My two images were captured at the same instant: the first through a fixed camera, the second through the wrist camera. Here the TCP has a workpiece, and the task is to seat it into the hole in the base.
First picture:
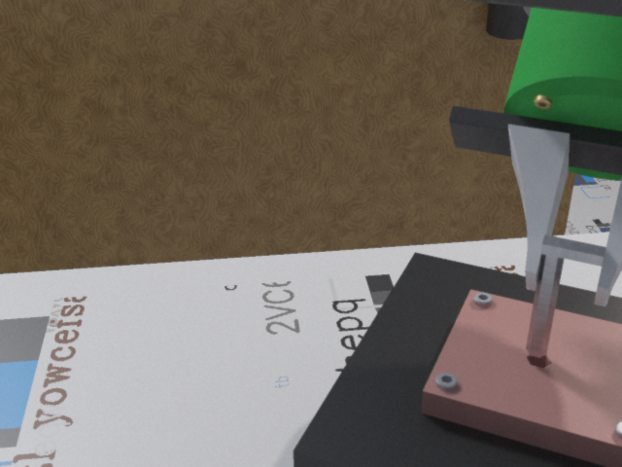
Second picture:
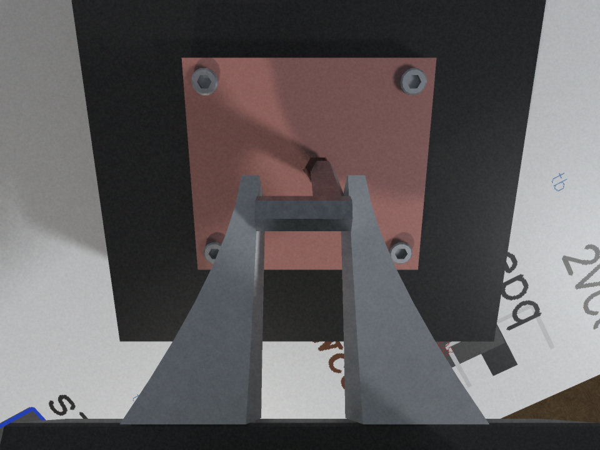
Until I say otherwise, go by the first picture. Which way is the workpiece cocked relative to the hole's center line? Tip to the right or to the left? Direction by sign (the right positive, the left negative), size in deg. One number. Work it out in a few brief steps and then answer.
Tip at [536, 352]
30 mm back along its center line: [550, 270]
If it were straight, that would be at [549, 270]
The difference has a component of 0.4 px to the right
At about 3.64 px/mm, that's 0.4 / 3.64 = 0.1 mm
Its tail end leans asin(0.1 / 30) = 0° that way
So: 0

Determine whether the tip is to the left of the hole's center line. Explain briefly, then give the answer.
Tip at [536, 352], hole at [538, 359]
Gap along the axis ≈ 2.7 mm
Pushed straight in, it lands at [534, 358]
Its miss has a component of 4.2 px to the left
Scale that way ≈ 3.4 px/mm
Offset = 4.2 / 3.4 = 1.2 mm
So: yes

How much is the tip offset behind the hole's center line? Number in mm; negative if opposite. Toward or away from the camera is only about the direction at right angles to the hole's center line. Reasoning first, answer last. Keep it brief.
Tip at [536, 352], hole at [538, 359]
Gap along the axis ≈ 2.7 mm
Pushed straight in, it lands at [534, 358]
Its miss has a component of 0.1 px away from the viewer
Scale that way ≈ 2.04 px/mm
Offset = 0.1 / 2.04 = 0.0 mm
So: 0.0

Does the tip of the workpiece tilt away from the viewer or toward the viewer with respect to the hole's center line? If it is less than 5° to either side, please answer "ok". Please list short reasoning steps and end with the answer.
Tip at [536, 352]
30 mm back along its center line: [550, 270]
If it were straight, that would be at [549, 270]
The difference has a component of 0.1 px toward the viewer
At about 1.87 px/mm, that's 0.1 / 1.87 = 0.1 mm
Its tail end leans asin(0.1 / 30) = 0° that way
So: ok

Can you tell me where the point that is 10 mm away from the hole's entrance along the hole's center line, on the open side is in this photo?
[543, 334]

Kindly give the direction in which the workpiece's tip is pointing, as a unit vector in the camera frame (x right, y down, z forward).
[0.00, 0.85, 0.52]

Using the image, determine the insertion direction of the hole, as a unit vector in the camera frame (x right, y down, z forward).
[0.01, 0.86, 0.52]

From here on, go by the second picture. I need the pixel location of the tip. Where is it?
[322, 171]

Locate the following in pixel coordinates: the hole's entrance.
[317, 169]

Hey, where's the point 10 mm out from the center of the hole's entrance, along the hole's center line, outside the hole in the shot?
[319, 177]

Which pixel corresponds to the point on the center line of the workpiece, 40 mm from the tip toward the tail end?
[333, 216]

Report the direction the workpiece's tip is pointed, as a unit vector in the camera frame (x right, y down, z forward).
[0.00, -0.31, 0.95]

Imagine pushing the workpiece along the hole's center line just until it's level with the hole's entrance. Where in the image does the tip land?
[322, 169]
